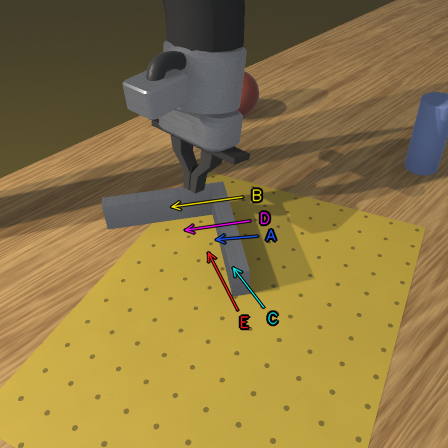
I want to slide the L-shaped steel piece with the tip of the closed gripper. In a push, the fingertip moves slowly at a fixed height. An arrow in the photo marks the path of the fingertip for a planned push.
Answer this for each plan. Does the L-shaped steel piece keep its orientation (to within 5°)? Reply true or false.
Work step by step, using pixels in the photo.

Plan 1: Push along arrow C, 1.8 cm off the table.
Center of mass: (194, 220)
Path: (263, 307) to (233, 268)
Looking along the push, its line passes 0.1 cm right of the center of mass.
That leaves almost no lever to turn it.
Answer: true
